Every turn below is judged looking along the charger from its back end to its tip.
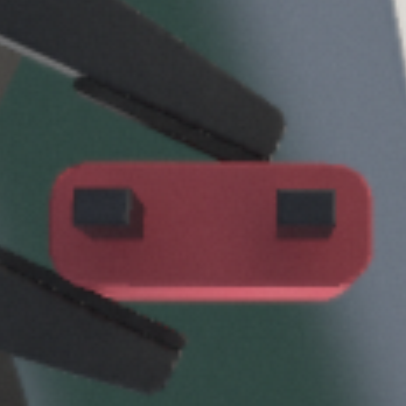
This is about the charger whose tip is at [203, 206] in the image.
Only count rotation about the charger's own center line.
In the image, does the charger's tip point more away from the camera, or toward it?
toward

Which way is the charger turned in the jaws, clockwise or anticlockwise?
clockwise

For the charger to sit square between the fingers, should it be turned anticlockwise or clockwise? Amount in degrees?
25 deg anticlockwise
